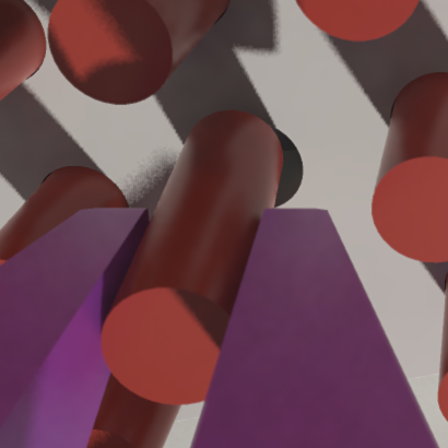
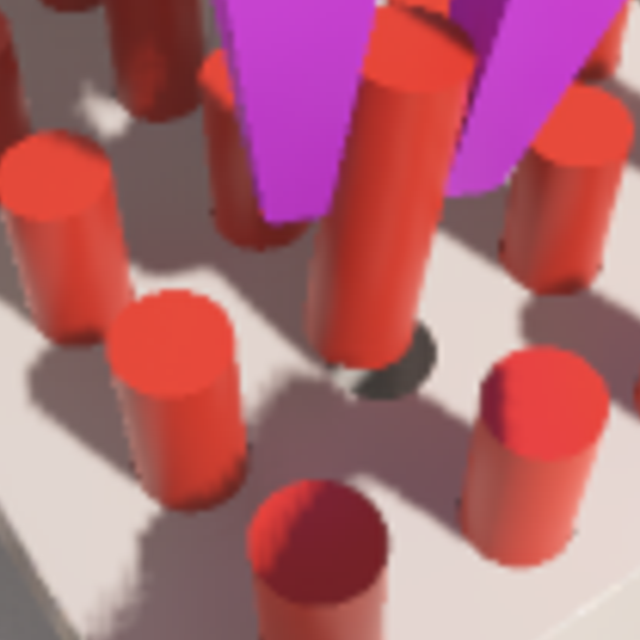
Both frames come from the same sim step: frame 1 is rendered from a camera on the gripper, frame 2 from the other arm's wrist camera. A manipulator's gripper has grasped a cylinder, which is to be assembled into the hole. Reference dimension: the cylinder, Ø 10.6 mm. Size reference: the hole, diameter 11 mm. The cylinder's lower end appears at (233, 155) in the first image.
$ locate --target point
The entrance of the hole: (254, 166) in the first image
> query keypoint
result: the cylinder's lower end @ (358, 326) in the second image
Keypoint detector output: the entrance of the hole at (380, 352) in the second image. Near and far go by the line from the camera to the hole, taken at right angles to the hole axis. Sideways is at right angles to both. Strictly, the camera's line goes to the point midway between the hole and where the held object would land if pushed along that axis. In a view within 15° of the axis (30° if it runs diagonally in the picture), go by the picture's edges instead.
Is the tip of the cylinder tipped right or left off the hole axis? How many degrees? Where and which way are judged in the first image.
left, 5°

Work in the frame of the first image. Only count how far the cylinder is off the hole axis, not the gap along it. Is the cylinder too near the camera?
Yes

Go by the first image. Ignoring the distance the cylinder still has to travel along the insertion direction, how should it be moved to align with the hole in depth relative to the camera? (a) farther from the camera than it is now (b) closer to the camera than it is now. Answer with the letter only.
a

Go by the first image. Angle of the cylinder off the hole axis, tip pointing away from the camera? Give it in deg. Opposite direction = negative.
5

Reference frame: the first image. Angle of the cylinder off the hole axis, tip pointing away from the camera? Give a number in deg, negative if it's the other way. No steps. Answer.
5
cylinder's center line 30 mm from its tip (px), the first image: (185, 307)
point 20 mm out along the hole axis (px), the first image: (207, 261)
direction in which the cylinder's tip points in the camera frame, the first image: [-0.02, -0.45, 0.89]
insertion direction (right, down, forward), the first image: [0.10, -0.48, 0.87]
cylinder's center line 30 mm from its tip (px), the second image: (400, 99)
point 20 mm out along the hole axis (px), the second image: (387, 224)
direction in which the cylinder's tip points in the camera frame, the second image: [-0.15, 0.66, 0.74]
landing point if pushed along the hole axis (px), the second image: (357, 338)
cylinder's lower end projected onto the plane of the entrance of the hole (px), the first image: (238, 147)

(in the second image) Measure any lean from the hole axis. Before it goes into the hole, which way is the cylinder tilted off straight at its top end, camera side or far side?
Far side

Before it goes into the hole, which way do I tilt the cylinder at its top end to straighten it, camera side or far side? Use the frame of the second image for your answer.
Camera side
